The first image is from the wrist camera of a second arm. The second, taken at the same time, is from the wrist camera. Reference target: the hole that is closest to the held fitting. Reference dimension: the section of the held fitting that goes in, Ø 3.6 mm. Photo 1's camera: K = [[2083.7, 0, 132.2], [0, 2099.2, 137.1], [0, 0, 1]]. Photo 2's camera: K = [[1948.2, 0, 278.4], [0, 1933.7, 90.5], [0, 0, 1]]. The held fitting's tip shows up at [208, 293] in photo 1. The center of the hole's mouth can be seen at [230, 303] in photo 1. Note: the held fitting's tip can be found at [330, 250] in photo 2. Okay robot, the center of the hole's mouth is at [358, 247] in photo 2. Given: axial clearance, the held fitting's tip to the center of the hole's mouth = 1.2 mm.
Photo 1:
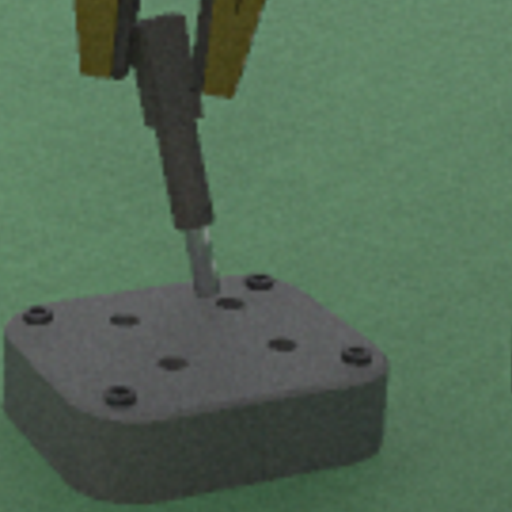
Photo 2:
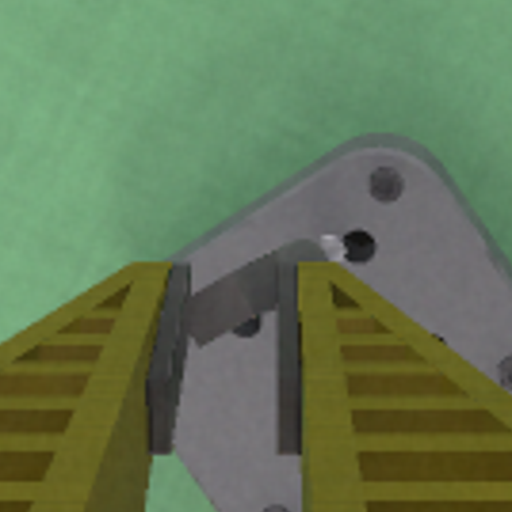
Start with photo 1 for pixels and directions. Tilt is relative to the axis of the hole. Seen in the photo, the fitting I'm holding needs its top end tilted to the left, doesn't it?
No
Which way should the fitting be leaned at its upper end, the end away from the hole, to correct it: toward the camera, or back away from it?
Toward the camera
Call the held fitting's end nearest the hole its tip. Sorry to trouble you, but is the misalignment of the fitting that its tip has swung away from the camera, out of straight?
No
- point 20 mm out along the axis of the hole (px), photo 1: [237, 163]
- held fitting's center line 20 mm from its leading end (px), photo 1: [180, 152]
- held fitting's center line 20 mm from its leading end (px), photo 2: [275, 279]
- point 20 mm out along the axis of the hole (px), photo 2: [349, 287]
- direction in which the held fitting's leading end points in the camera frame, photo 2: [0.32, -0.07, 0.95]
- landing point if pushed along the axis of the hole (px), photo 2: [331, 247]
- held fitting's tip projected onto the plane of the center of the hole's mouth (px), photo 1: [207, 302]
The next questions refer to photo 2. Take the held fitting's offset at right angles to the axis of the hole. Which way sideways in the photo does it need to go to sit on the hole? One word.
right
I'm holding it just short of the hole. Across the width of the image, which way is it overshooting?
To the left.
